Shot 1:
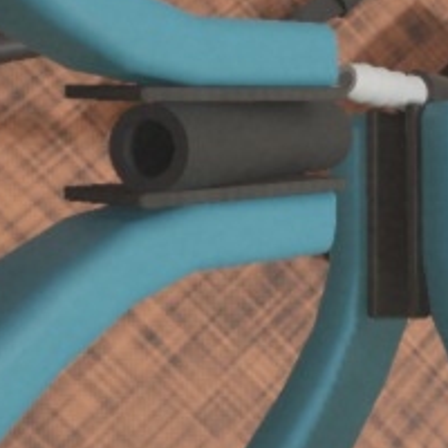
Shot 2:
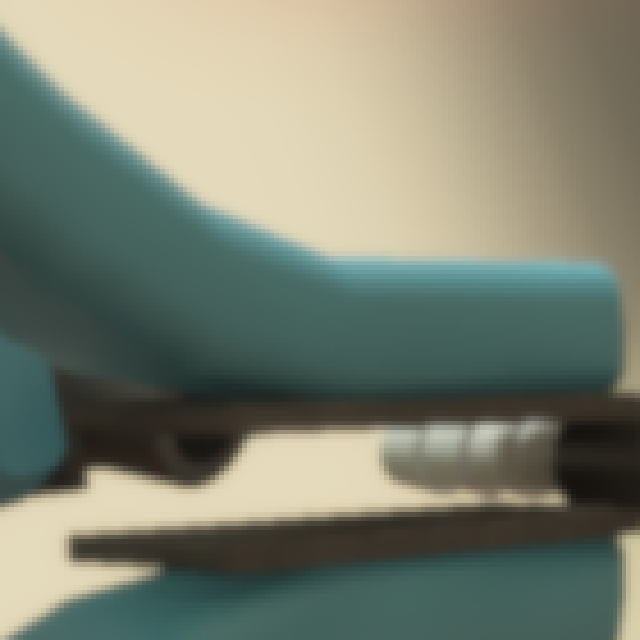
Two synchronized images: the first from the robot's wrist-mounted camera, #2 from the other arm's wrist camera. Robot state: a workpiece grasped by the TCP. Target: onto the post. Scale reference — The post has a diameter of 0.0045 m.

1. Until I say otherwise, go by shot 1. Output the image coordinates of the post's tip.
(344, 79)

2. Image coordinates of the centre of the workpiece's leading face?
(321, 133)

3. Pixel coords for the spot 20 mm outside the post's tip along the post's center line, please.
(215, 50)

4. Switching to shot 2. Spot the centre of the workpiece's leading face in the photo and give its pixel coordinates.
(207, 417)

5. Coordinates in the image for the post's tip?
(405, 451)

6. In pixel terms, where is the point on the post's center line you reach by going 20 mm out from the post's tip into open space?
(147, 443)

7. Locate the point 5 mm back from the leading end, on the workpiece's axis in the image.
(130, 400)

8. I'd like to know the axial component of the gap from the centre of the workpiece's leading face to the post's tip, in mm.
6.6 mm

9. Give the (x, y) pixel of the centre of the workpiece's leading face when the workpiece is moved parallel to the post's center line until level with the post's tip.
(298, 419)

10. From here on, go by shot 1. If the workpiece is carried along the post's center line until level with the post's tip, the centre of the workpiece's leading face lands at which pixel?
(360, 140)

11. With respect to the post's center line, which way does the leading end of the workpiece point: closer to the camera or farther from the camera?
Farther

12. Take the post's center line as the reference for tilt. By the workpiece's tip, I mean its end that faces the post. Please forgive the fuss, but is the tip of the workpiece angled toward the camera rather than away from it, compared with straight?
No

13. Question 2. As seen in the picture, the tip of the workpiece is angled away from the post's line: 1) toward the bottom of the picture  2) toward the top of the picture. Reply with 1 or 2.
2

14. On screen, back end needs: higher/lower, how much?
Higher, 6°

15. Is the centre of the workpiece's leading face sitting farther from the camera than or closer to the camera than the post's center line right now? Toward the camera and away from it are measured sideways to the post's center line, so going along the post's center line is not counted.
Closer

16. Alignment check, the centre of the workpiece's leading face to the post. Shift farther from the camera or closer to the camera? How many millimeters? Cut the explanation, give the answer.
Farther, 3.8 mm
